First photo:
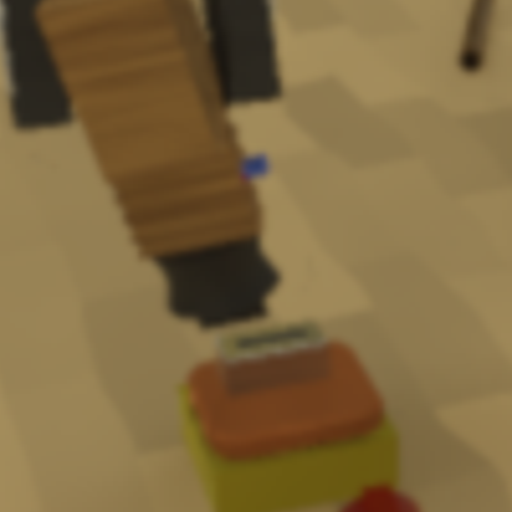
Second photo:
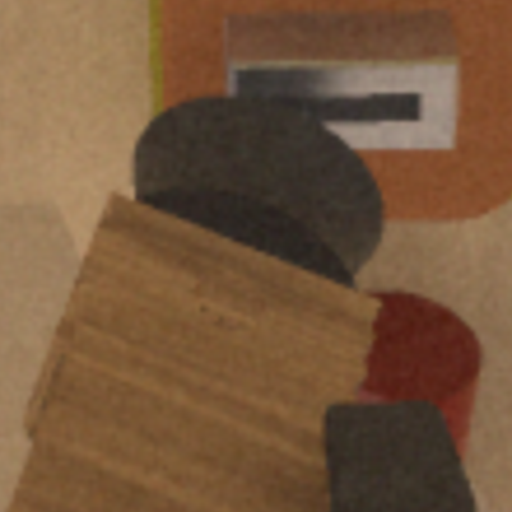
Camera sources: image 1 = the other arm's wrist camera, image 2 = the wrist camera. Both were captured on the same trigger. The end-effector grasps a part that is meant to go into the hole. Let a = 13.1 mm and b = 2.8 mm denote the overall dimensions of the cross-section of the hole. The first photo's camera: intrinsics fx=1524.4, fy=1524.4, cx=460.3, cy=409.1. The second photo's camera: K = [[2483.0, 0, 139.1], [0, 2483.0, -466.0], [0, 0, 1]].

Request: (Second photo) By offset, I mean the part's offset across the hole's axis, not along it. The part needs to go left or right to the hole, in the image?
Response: Right
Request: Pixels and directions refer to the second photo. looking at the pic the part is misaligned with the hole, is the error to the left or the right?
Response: to the left
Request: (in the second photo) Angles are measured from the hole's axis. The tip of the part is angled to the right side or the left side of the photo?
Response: It is angled to the right side.
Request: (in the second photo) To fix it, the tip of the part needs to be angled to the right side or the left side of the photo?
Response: It needs to be angled to the left side.
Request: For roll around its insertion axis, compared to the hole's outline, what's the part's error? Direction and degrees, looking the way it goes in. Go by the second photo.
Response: Clockwise 18°
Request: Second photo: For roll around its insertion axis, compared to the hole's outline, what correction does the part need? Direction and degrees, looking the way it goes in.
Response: Counterclockwise 18°
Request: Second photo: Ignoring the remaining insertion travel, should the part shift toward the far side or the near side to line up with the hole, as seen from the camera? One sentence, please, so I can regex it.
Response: It should shift toward the far side.
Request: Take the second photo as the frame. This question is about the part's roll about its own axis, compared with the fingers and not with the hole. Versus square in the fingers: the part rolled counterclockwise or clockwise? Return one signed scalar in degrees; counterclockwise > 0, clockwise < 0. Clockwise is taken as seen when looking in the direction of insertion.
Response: -18
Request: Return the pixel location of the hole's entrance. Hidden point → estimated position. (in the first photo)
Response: (271, 338)
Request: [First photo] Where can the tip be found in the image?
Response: (235, 320)
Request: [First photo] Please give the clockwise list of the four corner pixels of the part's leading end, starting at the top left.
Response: (203, 324), (267, 310), (267, 317), (202, 331)
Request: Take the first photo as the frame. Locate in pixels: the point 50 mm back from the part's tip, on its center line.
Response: (141, 70)
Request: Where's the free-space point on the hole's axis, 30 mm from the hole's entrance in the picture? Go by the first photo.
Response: (260, 188)
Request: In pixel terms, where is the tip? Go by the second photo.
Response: (272, 143)
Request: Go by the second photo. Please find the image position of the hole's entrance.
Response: (344, 108)
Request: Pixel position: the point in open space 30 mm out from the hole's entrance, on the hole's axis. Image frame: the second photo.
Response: (376, 348)
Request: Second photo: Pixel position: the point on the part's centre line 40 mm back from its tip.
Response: (166, 489)
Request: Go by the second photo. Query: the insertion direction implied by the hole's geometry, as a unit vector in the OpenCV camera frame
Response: [0.00, -0.37, 0.93]
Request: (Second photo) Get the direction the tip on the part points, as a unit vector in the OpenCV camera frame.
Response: [0.23, -0.37, 0.90]
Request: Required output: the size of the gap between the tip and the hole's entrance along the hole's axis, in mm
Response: 5 mm
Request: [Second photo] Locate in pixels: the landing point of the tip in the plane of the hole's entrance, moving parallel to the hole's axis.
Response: (269, 108)
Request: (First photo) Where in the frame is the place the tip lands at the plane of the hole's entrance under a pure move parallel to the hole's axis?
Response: (237, 344)
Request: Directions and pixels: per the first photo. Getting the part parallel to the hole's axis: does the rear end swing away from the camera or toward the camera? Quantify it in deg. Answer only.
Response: away, 3 deg
